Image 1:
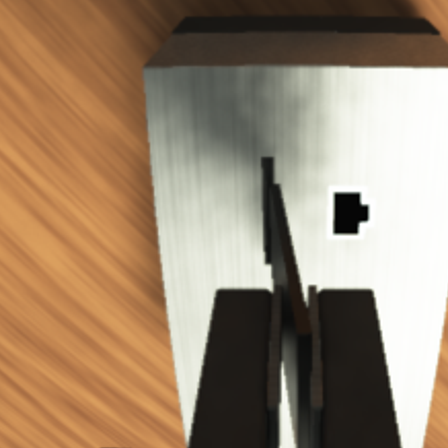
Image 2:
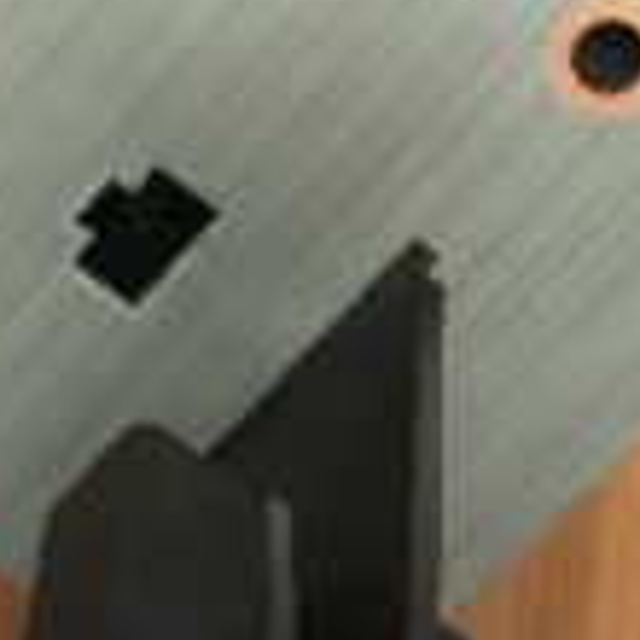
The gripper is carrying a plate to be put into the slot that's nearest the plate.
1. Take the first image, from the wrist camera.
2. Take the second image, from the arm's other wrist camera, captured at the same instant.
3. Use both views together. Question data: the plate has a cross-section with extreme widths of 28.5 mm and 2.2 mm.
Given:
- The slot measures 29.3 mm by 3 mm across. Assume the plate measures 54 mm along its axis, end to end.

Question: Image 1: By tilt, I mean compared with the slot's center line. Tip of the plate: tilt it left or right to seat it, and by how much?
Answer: Right by 6°

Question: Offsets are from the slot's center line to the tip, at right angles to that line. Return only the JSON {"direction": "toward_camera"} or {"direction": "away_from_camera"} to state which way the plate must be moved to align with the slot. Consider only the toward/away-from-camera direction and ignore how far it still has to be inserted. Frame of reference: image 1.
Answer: {"direction": "toward_camera"}

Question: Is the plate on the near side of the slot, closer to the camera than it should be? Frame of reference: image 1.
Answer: No

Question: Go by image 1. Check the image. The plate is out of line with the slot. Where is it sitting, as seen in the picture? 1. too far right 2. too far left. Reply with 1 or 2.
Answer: 1

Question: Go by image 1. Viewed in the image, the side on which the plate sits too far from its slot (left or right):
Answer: Right

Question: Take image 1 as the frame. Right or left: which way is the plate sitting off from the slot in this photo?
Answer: right
